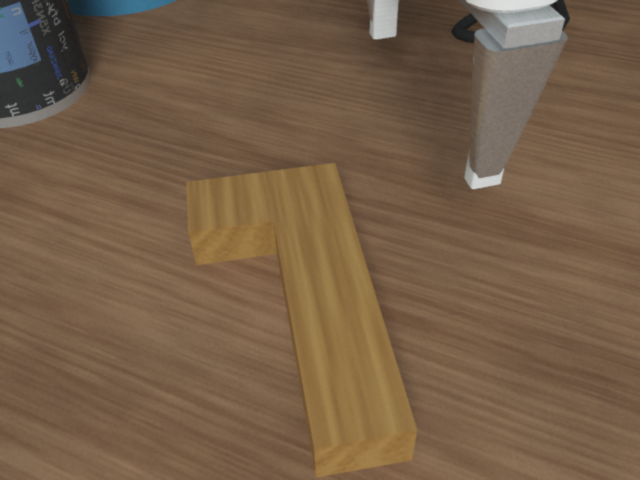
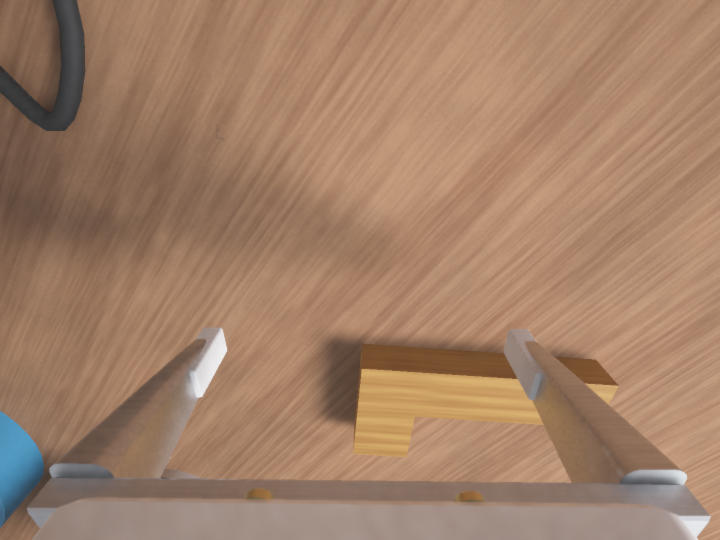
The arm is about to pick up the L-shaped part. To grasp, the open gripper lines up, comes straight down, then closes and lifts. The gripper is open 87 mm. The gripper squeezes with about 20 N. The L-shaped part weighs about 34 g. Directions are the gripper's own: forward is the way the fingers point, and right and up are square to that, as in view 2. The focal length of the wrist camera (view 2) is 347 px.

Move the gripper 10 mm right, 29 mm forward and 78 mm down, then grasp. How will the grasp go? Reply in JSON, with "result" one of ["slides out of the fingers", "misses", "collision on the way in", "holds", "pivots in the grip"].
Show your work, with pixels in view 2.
Open fingertips: (296, 429) and (475, 431)
Their height above the table: 9 mm
Way in: clear.
The fingers overlap it by 7 mm from their tips.
Width at the pads: 25 mm
Once gripped, the pads press on it head-on.
Weight: about 34 g
Center of mass: (457, 393), 42 mm horizontally from the middle of where it's gripped
The pads can hold that.
Answer: {"result": "holds"}

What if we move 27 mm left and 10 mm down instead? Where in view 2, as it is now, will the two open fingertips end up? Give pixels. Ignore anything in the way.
(146, 362) and (414, 364)

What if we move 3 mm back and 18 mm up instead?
(210, 294) and (521, 295)

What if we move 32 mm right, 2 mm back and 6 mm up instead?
(324, 328) and (618, 330)

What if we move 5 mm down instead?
(228, 352) and (501, 353)

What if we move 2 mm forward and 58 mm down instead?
(253, 454) and (476, 456)
